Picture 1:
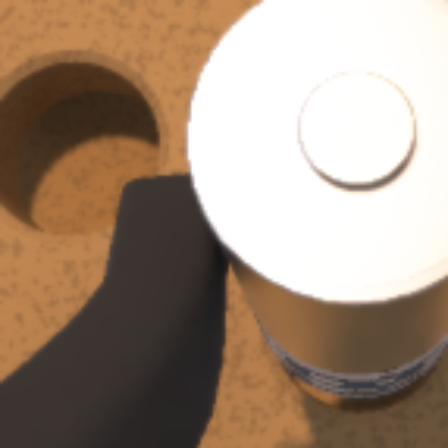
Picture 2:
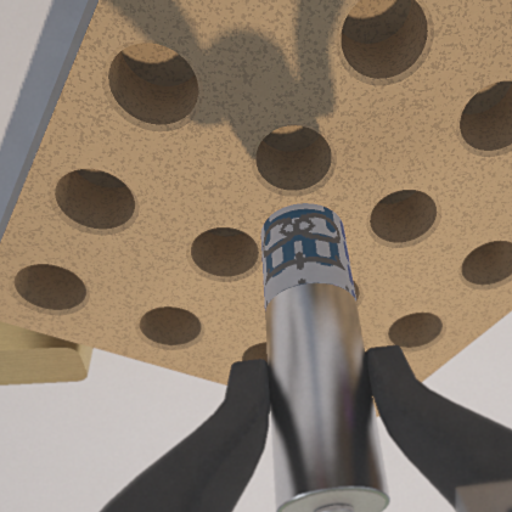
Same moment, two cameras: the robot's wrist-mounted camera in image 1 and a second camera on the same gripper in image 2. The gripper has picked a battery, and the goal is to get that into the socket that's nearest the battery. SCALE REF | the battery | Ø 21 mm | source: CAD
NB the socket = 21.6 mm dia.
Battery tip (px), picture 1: (358, 293)
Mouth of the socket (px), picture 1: (360, 320)
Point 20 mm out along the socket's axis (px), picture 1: (361, 314)
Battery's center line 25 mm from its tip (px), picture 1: (358, 253)
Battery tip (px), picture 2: (302, 233)
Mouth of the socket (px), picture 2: (294, 162)
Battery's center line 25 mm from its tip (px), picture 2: (311, 312)
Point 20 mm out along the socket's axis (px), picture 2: (299, 206)
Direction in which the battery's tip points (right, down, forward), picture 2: [-0.12, -0.79, 0.60]
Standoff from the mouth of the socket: 28.4 mm
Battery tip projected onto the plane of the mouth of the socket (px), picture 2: (295, 167)
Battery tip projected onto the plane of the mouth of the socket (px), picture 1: (356, 305)

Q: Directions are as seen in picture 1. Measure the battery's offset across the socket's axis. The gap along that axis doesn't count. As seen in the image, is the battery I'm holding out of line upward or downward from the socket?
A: upward

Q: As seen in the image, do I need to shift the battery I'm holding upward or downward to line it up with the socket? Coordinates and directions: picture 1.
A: downward

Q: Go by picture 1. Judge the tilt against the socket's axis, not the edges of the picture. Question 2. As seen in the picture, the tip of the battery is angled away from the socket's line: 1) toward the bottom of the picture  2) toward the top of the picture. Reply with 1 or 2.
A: 1

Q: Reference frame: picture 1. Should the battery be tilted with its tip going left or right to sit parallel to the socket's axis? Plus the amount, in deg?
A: 1° left
